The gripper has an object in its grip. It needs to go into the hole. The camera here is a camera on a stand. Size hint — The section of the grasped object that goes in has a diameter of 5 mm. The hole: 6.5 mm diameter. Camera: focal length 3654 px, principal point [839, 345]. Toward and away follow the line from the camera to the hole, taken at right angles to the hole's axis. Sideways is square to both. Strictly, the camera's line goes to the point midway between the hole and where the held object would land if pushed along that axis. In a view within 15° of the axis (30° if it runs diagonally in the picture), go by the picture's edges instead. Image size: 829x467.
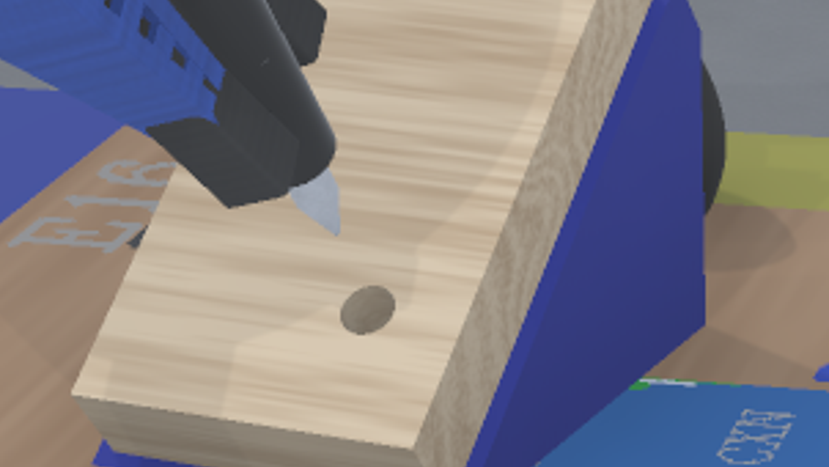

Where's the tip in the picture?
[337, 232]
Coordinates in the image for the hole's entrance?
[367, 310]
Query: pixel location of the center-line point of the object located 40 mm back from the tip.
[218, 11]
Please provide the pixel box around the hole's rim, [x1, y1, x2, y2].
[340, 285, 395, 334]
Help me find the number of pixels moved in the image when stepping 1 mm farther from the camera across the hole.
6.9
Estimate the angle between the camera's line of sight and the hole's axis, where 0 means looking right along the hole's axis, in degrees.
39 degrees
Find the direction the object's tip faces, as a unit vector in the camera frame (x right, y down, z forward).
[0.19, 0.53, 0.83]
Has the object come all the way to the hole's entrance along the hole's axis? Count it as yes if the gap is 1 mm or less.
no
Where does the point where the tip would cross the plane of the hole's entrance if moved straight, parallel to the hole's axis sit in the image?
[372, 291]
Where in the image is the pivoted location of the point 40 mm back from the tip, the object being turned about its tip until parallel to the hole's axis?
[202, 11]
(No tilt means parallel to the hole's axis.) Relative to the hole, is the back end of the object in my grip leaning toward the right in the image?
Yes
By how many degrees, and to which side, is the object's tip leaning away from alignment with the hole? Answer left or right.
2 degrees, left
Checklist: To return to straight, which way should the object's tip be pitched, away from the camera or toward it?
The tip should be pitched 2° toward the camera.
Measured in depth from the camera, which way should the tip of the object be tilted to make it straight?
Toward the camera
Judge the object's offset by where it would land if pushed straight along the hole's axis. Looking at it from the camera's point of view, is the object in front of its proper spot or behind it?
behind
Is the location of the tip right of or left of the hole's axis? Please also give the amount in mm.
right, 2 mm
